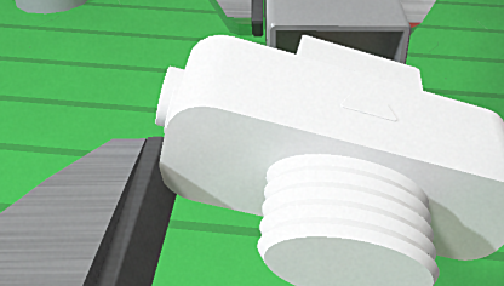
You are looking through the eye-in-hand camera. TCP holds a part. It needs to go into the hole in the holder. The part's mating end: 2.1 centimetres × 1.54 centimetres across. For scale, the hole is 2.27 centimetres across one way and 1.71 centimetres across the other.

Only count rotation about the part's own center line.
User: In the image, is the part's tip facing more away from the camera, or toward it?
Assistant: Away
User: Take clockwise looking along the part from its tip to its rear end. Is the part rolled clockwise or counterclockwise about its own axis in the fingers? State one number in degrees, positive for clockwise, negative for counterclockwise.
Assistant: -20
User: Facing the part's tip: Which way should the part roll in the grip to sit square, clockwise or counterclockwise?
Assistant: Clockwise
